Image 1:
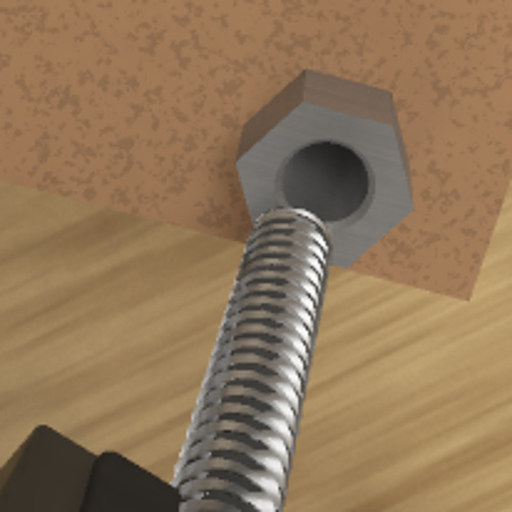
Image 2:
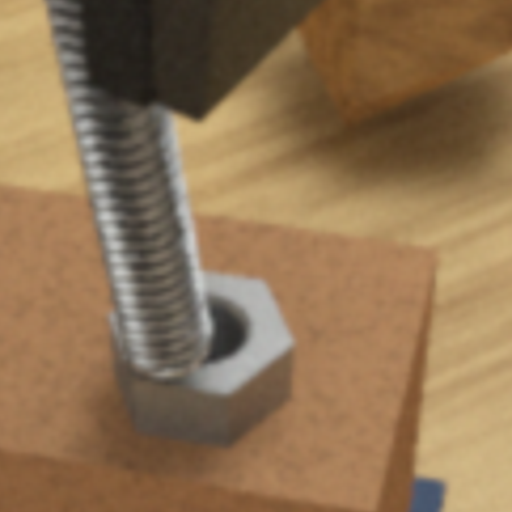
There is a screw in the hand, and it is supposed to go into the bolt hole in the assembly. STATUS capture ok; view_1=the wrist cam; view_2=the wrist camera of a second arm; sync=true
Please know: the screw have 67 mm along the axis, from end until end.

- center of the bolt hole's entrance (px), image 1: [325, 186]
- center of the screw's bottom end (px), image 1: [291, 240]
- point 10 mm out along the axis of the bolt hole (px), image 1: [322, 236]
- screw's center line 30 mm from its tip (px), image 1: [236, 461]
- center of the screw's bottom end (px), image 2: [168, 346]
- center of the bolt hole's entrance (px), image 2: [200, 328]
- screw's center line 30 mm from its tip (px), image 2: [126, 140]
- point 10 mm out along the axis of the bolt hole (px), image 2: [198, 261]
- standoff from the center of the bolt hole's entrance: 2.6 mm
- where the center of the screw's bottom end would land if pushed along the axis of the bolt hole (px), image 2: [168, 362]
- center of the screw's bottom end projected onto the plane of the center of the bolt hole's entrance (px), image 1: [293, 227]
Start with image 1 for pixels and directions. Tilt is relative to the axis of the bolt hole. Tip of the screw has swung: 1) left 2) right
2
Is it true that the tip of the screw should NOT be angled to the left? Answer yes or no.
no
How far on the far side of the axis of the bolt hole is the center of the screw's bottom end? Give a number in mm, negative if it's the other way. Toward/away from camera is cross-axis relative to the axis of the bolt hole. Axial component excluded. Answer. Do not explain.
+5.5
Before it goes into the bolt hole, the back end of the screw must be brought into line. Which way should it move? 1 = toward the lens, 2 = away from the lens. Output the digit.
1
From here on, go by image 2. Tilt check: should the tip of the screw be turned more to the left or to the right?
left
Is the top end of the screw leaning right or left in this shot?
Left.
